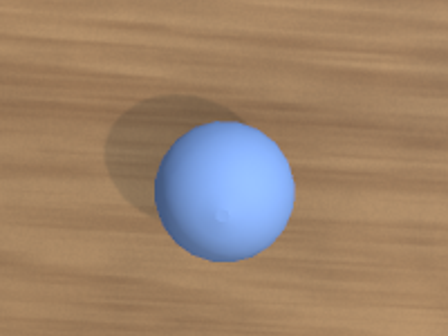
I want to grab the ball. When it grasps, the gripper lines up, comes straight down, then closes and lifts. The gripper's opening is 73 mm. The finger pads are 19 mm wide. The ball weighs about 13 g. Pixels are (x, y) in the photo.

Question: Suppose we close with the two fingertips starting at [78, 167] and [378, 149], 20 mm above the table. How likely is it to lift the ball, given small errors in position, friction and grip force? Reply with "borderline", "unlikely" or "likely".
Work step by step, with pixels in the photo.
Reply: Way in: clear.
The fingers overlap it by 14 mm from their tips.
Width at the pads: 33 mm
Once gripped, the pads press on it about 15° from head-on.
Weight: about 13 g
Center of mass: [224, 192], 8 mm horizontally from the middle of where it's gripped
The pads can hold that.
Answer: likely
